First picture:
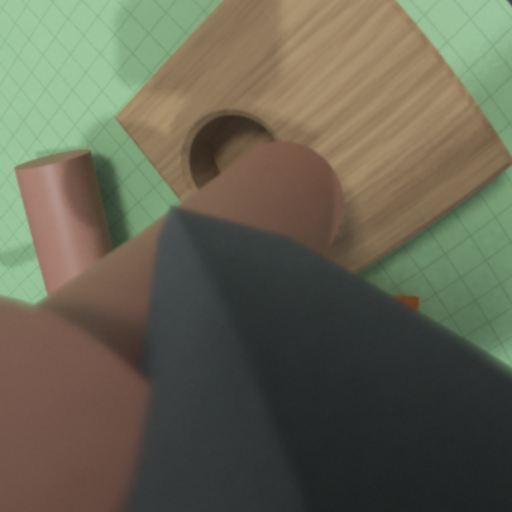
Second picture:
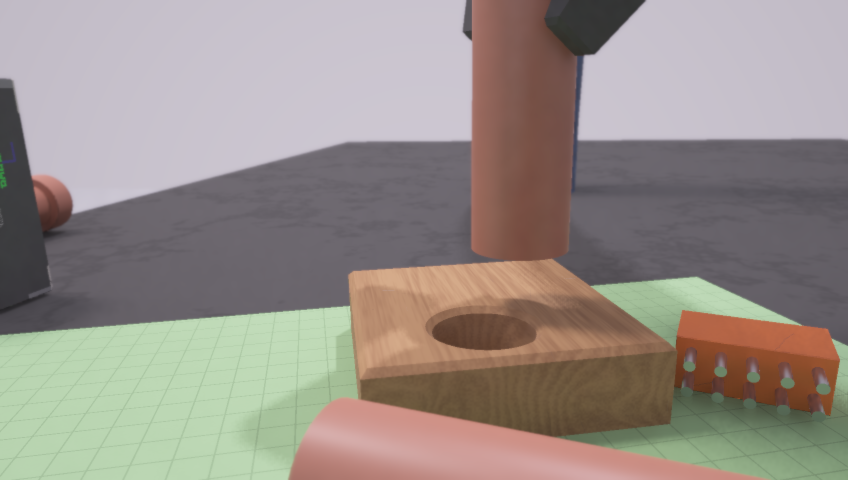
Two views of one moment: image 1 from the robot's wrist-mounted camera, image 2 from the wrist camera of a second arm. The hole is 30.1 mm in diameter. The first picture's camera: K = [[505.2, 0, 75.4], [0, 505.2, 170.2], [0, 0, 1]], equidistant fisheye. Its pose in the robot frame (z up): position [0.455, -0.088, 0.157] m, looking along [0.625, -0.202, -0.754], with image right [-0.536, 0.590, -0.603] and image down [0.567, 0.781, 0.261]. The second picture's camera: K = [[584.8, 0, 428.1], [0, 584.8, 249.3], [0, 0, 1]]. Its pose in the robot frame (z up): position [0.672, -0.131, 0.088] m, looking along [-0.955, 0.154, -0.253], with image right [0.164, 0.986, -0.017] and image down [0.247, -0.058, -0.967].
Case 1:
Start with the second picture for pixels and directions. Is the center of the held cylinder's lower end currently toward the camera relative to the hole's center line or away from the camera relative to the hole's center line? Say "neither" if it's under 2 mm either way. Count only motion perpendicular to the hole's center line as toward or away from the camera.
Away
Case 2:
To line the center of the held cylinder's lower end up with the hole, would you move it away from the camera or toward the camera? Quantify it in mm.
Toward, 18 mm
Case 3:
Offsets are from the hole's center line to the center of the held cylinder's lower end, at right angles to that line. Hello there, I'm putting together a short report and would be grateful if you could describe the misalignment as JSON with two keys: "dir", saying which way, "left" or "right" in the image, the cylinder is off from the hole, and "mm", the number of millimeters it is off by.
{"dir": "right", "mm": 10}
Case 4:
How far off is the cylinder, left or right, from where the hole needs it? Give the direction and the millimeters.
10 mm right
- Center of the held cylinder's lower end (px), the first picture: [285, 200]
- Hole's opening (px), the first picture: [232, 167]
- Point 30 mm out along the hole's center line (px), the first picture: [189, 199]
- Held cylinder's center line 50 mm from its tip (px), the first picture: [203, 298]
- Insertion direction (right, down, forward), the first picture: [0.60, -0.26, 0.75]
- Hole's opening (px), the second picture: [483, 325]
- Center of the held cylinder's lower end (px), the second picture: [519, 247]
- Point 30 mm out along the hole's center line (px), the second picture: [484, 223]
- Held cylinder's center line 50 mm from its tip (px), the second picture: [523, 78]
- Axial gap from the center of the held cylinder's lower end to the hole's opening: 19 mm
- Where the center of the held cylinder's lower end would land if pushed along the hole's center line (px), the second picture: [518, 305]
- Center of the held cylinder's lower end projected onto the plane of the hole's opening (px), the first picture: [301, 179]
